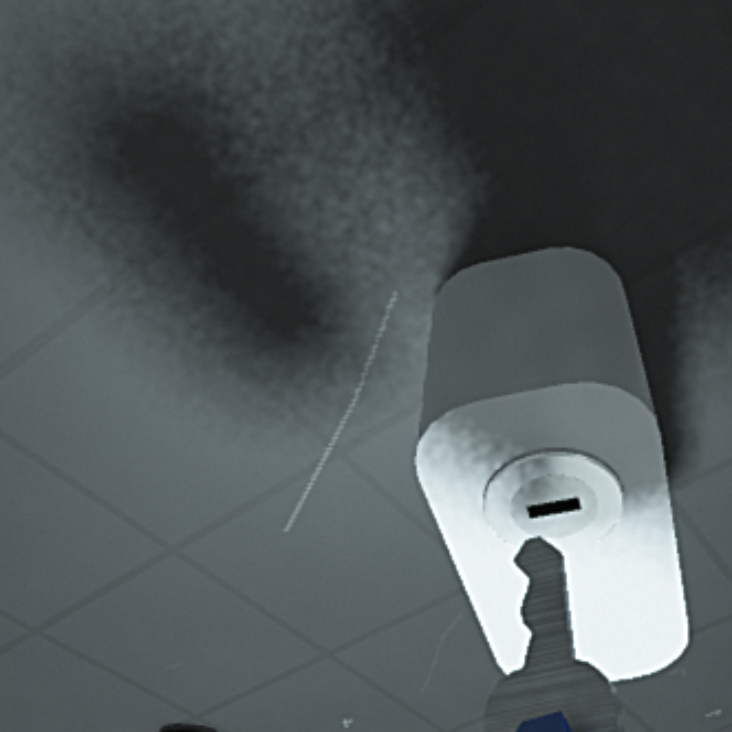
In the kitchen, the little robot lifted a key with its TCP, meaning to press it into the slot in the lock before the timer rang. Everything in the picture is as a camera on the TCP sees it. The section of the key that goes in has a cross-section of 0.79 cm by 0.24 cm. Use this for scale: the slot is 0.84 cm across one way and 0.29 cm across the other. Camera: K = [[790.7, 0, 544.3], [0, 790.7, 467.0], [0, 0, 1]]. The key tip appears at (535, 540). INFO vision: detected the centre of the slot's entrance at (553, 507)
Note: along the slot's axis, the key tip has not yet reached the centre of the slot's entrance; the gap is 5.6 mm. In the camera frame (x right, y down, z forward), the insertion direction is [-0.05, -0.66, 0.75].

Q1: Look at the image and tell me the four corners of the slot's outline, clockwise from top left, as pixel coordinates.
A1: (525, 506), (578, 496), (581, 509), (529, 518)
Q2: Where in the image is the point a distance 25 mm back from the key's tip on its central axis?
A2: (550, 705)
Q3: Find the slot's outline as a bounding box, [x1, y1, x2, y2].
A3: [525, 496, 581, 518]
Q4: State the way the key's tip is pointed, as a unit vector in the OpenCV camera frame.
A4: [-0.09, -0.84, 0.54]
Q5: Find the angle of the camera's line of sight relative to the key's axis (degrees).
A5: 62.6°
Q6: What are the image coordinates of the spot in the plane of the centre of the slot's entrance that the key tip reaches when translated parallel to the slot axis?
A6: (533, 514)
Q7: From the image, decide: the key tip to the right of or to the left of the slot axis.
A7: left
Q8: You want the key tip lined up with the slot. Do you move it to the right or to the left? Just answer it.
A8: right
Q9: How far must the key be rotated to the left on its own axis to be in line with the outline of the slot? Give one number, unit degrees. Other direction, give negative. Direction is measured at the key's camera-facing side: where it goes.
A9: -8.9
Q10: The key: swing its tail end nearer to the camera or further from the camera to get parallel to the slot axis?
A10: nearer
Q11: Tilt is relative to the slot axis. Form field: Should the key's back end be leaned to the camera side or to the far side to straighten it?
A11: The back end should be leaned 15.6° to the camera side.
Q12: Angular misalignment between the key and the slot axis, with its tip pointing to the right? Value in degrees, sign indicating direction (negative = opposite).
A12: -1.8
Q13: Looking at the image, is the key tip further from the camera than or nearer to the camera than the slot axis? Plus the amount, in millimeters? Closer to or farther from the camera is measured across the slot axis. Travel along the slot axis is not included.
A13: further, 1 mm
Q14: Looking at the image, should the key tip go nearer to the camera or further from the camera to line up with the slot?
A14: nearer
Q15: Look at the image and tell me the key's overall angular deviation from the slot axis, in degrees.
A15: 15.7°
